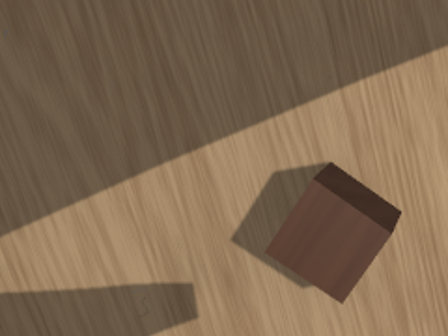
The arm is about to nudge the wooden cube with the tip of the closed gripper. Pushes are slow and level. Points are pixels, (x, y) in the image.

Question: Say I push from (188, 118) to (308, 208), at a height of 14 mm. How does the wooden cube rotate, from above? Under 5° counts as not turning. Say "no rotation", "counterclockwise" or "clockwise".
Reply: no rotation

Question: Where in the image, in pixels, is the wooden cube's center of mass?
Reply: (336, 231)

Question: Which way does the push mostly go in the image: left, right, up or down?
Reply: right
